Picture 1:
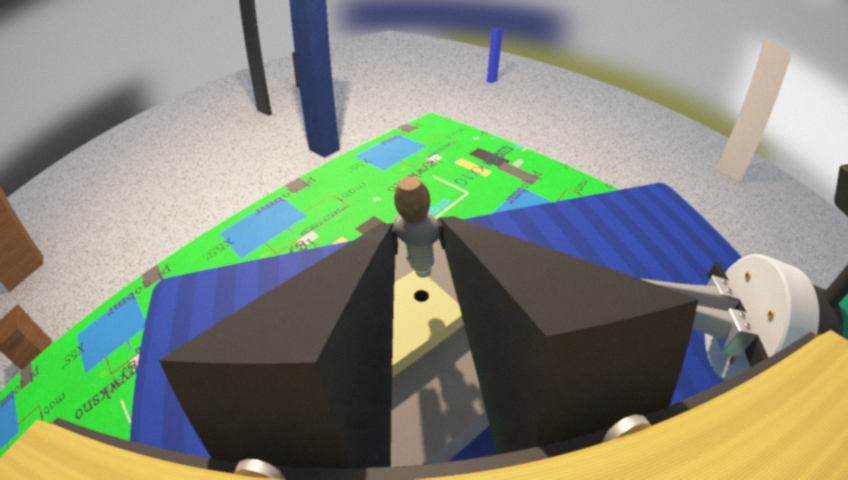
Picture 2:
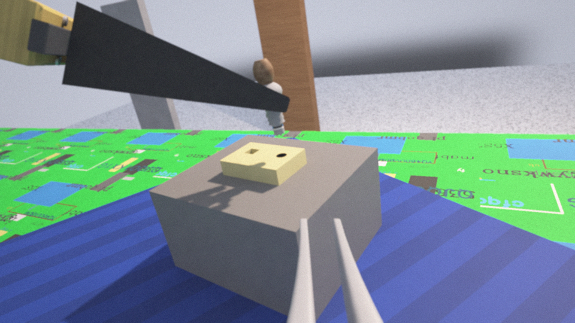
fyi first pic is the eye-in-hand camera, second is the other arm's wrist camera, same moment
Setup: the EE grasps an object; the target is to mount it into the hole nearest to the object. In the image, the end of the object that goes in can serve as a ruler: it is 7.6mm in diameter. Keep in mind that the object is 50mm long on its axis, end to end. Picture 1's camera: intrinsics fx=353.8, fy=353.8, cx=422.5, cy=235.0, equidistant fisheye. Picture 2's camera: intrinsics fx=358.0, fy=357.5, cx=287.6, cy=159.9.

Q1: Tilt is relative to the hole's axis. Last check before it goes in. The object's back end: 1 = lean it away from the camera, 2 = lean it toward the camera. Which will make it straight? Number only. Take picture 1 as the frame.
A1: 1
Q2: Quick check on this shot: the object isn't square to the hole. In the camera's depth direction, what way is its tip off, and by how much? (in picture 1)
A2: Away from the camera, 4°
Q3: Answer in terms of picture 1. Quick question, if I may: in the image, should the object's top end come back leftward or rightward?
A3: It should come back 7° rightward.
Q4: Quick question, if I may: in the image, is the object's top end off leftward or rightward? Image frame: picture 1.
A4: It is off 7° leftward.
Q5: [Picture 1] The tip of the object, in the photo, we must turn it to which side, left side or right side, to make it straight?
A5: left
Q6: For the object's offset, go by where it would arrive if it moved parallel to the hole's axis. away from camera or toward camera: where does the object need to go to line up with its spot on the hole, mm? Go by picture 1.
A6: toward camera, 1.2 mm
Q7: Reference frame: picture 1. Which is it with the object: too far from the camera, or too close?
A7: Too far from the camera, 1.2 mm.
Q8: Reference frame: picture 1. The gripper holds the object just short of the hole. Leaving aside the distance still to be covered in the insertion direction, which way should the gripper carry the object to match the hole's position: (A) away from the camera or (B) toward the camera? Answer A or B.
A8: B
